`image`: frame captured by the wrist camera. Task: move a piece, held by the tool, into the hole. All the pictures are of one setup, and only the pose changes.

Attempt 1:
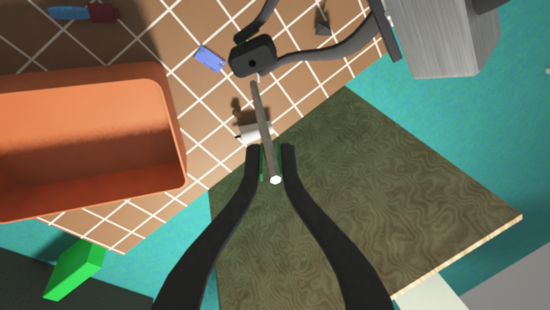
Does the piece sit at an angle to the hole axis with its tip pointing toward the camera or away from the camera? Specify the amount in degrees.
Away, 3 degrees
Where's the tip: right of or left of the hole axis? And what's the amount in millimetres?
Right, 1.7 mm
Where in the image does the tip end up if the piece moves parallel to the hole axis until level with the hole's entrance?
[254, 66]
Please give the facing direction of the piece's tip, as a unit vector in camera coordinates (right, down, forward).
[-0.17, -0.61, 0.77]

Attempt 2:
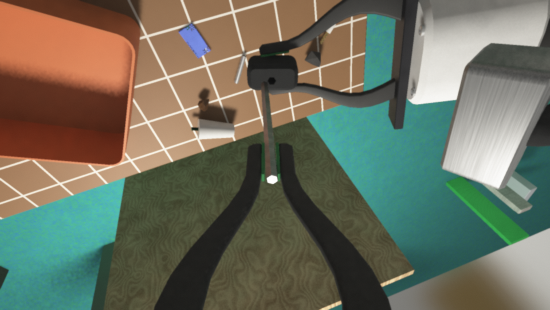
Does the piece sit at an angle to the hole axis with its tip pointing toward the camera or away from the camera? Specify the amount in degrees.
Away, 3 degrees
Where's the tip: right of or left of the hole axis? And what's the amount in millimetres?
Left, 4.4 mm
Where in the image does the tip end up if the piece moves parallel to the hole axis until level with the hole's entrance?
[264, 78]
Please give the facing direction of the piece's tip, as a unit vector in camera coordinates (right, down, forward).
[-0.08, -0.60, 0.79]

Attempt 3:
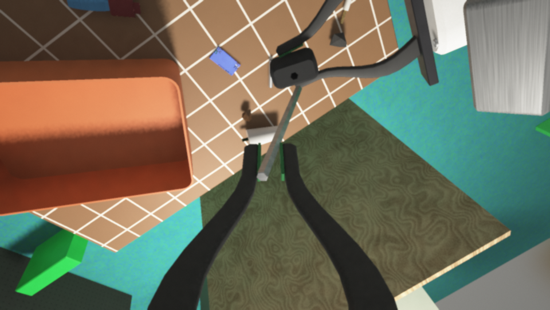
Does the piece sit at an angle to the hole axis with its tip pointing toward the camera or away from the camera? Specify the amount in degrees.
Away, 8 degrees
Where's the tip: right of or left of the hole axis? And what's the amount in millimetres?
Right, 1.1 mm
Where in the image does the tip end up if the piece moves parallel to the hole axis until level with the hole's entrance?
[295, 72]
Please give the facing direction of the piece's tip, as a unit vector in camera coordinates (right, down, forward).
[0.21, -0.56, 0.80]

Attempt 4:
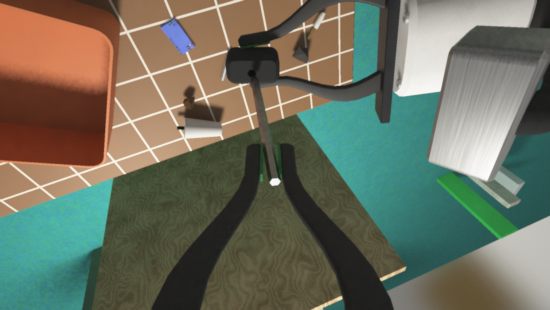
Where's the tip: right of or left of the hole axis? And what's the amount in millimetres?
Right, 1.5 mm
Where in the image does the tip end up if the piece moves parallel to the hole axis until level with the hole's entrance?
[254, 76]
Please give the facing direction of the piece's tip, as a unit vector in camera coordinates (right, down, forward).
[-0.16, -0.64, 0.75]

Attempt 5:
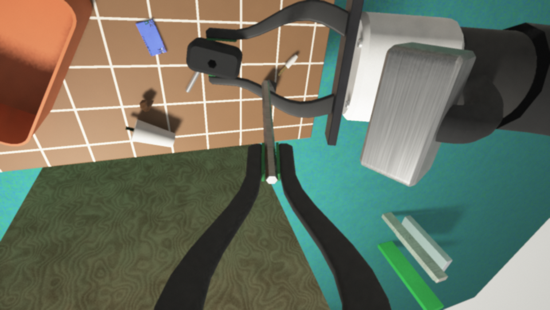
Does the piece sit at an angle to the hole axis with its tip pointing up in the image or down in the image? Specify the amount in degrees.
Up, 6 degrees
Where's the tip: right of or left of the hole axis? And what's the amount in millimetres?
Right, 30.7 mm
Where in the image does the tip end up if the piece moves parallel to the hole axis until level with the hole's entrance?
[264, 79]
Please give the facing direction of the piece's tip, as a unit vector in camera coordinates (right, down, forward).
[-0.07, -0.61, 0.79]

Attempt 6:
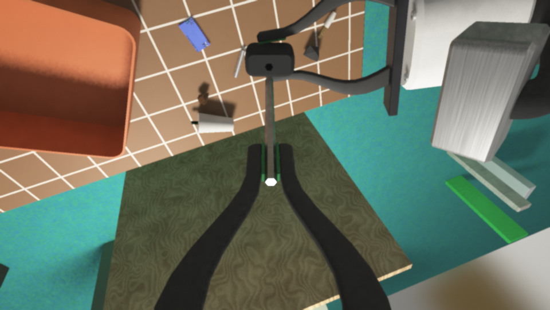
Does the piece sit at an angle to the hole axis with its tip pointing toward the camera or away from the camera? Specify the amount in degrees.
0 degrees
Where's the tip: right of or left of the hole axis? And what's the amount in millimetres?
0.0 mm
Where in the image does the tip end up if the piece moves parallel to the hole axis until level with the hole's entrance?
[269, 67]
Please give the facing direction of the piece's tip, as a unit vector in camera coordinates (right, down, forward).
[-0.03, -0.64, 0.76]

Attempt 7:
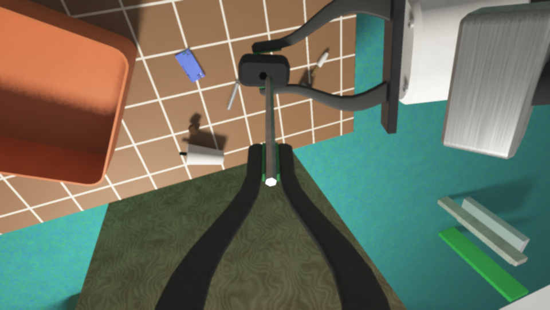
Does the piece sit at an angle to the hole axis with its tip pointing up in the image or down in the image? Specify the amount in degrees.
Up, 10 degrees
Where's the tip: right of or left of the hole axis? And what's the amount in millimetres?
Right, 3.5 mm
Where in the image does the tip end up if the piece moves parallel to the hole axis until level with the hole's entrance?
[269, 75]
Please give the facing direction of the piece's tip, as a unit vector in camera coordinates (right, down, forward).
[-0.03, -0.64, 0.76]
